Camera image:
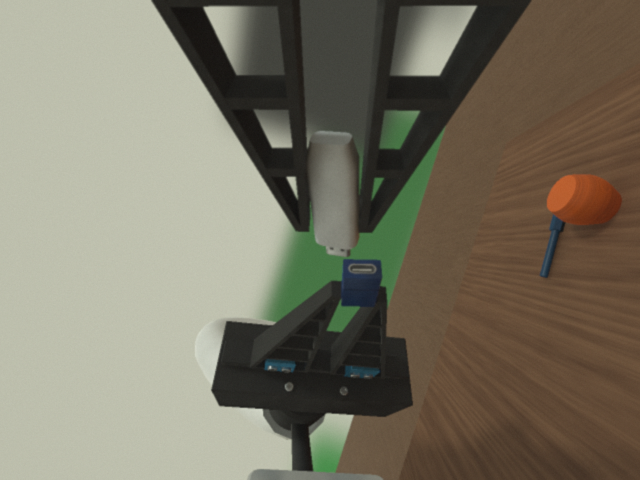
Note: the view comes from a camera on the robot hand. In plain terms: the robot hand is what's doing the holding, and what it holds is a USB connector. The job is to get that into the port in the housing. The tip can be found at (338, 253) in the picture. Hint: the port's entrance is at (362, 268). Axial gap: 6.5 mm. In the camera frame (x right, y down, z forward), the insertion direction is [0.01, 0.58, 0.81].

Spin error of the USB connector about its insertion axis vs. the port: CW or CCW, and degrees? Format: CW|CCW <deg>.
CW 14
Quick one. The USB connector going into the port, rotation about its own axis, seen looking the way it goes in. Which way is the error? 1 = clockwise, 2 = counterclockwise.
1
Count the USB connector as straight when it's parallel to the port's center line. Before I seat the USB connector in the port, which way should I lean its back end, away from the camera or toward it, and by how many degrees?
Toward the camera, by 8 degrees.
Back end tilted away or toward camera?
away
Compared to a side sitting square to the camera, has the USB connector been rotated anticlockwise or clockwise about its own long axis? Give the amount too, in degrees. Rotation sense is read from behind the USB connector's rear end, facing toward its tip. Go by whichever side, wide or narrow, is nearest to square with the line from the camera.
17° clockwise
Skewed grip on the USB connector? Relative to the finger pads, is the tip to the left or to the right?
right
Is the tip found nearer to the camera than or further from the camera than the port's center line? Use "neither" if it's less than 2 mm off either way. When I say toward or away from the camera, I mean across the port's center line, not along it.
neither
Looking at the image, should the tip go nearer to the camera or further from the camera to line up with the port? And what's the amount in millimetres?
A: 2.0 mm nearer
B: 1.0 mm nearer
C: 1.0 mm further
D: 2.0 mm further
B
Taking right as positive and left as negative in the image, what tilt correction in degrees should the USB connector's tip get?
-5°
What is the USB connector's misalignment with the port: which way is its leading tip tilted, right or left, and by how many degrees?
Right, 5 degrees
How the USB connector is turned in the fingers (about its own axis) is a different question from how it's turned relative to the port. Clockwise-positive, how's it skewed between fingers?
+14°
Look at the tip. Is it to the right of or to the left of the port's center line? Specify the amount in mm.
8.7 mm left
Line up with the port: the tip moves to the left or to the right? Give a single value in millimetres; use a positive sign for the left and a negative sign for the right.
-8.7
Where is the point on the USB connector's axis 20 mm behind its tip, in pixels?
(335, 207)
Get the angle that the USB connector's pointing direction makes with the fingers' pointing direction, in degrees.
5
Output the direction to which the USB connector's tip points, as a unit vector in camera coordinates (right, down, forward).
[0.08, 0.69, 0.72]
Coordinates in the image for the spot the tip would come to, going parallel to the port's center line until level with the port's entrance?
(338, 263)
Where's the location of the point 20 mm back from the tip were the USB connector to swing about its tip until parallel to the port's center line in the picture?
(340, 214)
